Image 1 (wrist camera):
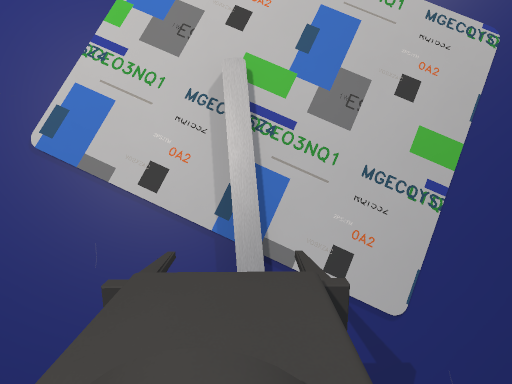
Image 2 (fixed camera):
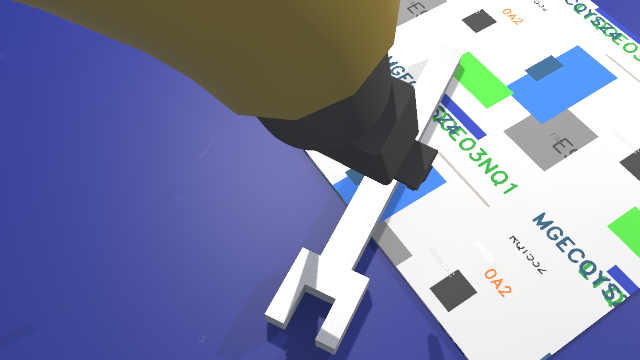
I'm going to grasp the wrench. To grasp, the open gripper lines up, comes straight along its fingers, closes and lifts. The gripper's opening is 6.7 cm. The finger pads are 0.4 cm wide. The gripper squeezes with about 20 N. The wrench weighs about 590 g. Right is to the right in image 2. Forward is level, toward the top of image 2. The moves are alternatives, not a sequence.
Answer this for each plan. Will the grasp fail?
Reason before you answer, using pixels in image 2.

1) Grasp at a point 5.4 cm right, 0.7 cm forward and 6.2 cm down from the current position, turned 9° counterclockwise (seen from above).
Open fingertips: (385, 185) and (482, 219)
Their height above the table: 1.1 cm
Way in: a finger hits the wrench at (384, 186).
Answer: Yes

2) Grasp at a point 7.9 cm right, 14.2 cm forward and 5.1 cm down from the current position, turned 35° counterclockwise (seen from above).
Open fingertips: (407, 42) and (494, 38)
Their height above the table: 2.1 cm
Way in: clear.
Between the pads: nothing. They close 0.9 cm short of it.
Answer: Yes

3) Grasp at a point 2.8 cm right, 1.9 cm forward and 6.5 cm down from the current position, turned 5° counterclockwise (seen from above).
Open fingertips: (348, 170) and (439, 207)
Their height above the table: 0.8 cm
Way in: clear.
The fingers overlap it by 0.6 cm from their tips.
Width at the pads: 2.0 cm
Once gripped, the pads press on it head-on.
Weight: about 590 g
Center of mass: (378, 186)
The pads can hold that.
Answer: No

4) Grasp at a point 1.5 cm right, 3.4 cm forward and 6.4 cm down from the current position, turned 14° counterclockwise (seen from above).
Open fingertips: (326, 157) and (420, 181)
Their height above the table: 0.9 cm
Way in: clear.
The fingers overlap it by 0.5 cm from their tips.
Width at the pads: 2.1 cm
Once gripped, the pads press on it about 5° from head-on.
Weight: about 590 g
Center of mass: (378, 186)
The pads can hold that.
Answer: No

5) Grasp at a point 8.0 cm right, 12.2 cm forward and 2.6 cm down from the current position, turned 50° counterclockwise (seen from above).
Open fingertips: (418, 46) and (504, 24)
Their height above the table: 4.6 cm
Way in: clear.
Between the pads: nothing. They close 3.5 cm short of it.
Answer: Yes
